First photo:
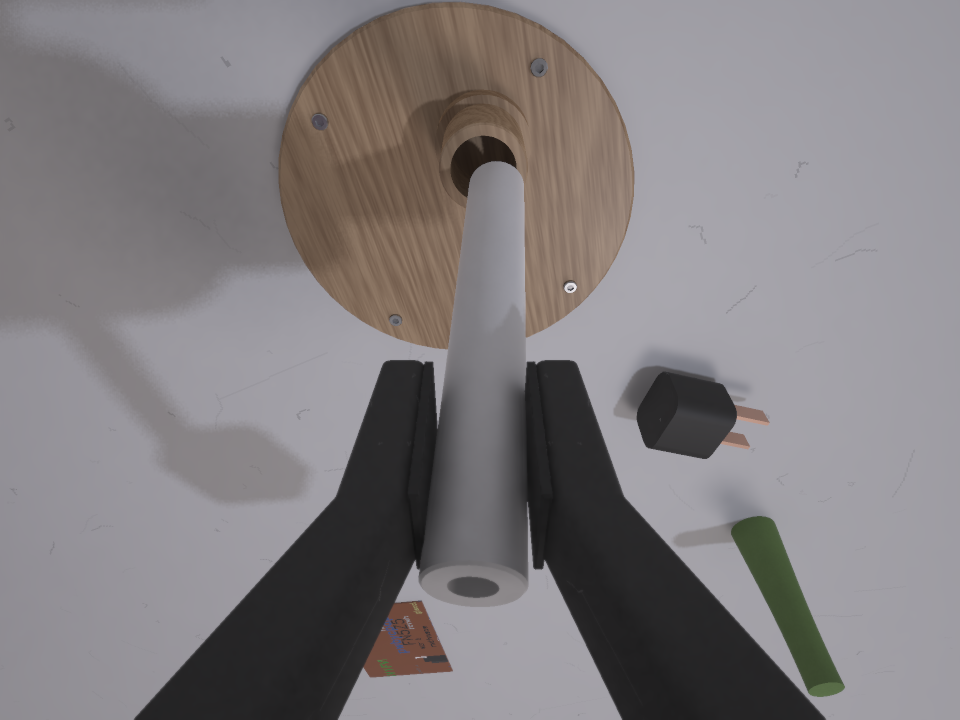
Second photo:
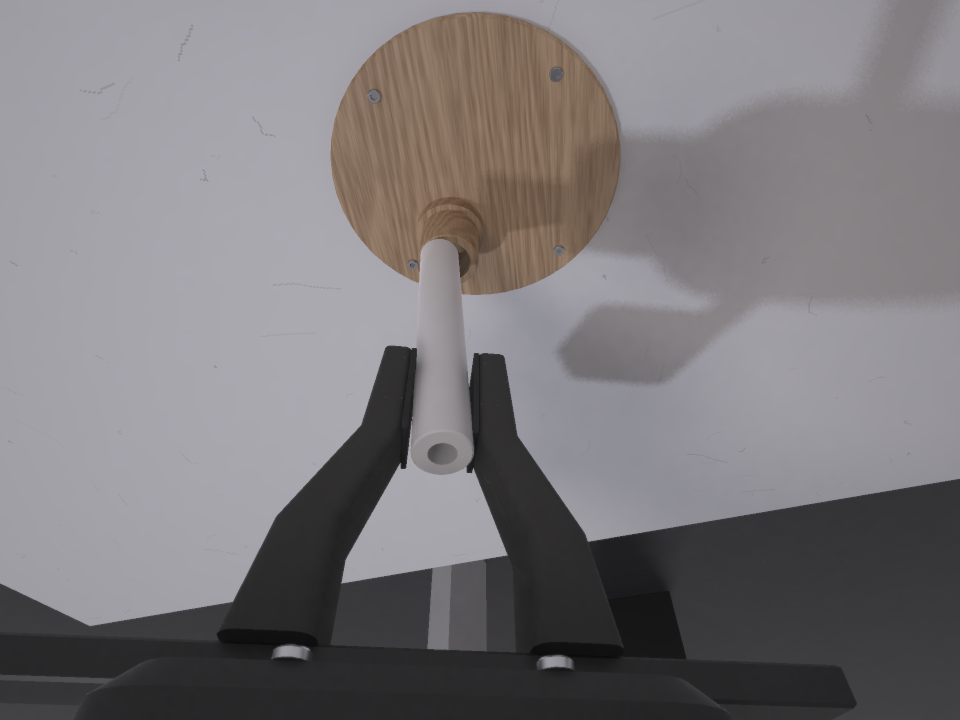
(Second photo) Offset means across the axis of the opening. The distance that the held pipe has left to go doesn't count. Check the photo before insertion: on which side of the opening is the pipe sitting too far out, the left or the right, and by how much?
The left, 3.0 mm
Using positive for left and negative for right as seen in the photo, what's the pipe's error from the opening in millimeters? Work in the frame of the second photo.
+3.0 mm
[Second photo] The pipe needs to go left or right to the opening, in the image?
Right
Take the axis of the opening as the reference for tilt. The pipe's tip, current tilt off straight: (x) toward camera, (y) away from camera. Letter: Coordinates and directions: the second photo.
y
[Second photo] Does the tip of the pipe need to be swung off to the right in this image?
Yes.
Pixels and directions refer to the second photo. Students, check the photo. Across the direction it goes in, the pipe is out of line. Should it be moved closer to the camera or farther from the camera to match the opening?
Farther
